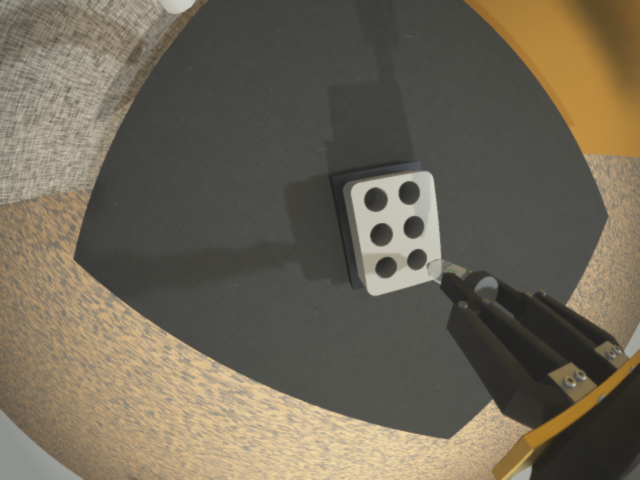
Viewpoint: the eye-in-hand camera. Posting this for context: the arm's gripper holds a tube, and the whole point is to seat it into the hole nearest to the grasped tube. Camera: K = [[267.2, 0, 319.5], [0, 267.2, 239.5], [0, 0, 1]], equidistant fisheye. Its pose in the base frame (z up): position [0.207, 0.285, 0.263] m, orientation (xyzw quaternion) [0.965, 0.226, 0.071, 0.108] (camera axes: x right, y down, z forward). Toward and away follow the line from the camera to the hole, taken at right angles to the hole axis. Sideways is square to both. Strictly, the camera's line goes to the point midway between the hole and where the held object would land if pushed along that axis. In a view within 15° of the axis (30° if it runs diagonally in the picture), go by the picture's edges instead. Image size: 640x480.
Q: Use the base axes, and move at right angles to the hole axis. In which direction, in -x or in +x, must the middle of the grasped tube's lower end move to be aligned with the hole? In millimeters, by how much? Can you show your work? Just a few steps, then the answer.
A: Move down in the image ≈ 1.9 mm, along [-0.12, -0.99, 0.00]
Move away from the camera ≈ -4.5 mm, along [0.99, -0.12, 0.00]
x: 1.9 × -0.12 + -4.5 × 0.99 = -4.7 mm
Answer: 4.7 mm -x
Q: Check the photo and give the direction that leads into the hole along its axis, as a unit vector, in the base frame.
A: [0.00, 0.00, -1.00]
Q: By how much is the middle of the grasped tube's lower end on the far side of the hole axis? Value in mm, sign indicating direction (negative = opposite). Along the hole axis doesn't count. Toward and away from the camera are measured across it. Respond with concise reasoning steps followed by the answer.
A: Tip at (428, 265), hole at (417, 259)
Gap along the axis ≈ 13.1 mm
Pushed straight in, it lands at (421, 260)
Its miss has a component of 4.2 px away from the camera
Scale that way ≈ 0.93 px/mm
Offset = 4.2 / 0.93 = 4.5 mm
Answer: 4.5
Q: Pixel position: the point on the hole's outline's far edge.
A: (424, 265)
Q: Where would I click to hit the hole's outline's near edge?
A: (409, 253)
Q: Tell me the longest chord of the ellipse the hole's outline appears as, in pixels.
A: 23
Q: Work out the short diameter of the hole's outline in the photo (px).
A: 19
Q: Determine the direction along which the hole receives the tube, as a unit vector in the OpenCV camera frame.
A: [-0.09, -0.24, 0.97]
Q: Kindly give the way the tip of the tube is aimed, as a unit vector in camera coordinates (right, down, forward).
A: [-0.09, -0.14, 0.99]
